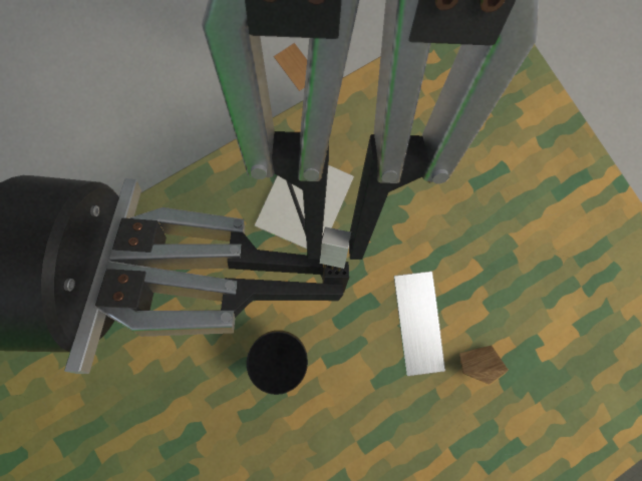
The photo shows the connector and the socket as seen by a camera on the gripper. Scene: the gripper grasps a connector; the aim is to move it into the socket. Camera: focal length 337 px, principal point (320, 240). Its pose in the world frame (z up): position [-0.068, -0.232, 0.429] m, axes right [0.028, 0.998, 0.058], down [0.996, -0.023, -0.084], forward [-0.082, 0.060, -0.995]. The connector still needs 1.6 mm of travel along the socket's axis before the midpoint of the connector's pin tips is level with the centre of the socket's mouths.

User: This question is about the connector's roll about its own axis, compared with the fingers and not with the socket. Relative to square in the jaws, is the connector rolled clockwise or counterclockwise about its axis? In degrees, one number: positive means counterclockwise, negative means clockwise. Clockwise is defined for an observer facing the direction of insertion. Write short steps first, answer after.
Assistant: Across its leading end, its midline runs from (324, 263) to (340, 266)
Square in the fingers, that would run from (324, 265) to (340, 265)
So it's rolled about 13° clockwise
Final answer: -13
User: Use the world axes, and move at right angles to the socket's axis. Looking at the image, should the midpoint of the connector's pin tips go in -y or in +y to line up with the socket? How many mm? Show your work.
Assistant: Move right ≈ 2.5 mm, along [0.24, 0.97, 0.10]
Move away from the camera ≈ -0.9 mm, along [-0.90, 0.26, -0.36]
y: 2.5 × 0.97 + -0.9 × 0.26 = 2.2 mm
Final answer: +y, 2.2 mm
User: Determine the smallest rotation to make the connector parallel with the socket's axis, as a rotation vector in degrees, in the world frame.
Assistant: [-1, 2, 0]
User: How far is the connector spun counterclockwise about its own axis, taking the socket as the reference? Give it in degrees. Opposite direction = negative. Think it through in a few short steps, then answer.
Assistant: Across its leading end, its midline runs from (324, 263) to (340, 266)
Matched to the socket, that would run from (324, 265) to (340, 265)
So it's rolled about 13° clockwise
Final answer: -13
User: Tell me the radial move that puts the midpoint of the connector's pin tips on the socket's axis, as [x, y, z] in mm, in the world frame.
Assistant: [1.4, 2.1, 0.5]
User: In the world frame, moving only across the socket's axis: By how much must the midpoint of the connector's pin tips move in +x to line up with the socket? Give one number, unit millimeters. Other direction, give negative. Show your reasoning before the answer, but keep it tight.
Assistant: Move right ≈ 2.5 mm, along [0.24, 0.97, 0.10]
Move away from the camera ≈ -0.9 mm, along [-0.90, 0.26, -0.36]
x: 2.5 × 0.24 + -0.9 × -0.9 = 1.4 mm
Final answer: 1.4
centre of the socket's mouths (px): (336, 269)
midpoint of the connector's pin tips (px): (332, 265)
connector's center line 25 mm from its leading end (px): (336, 240)
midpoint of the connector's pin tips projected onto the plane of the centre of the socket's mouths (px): (332, 266)
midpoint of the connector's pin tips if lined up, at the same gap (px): (337, 267)
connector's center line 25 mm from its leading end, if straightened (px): (337, 242)
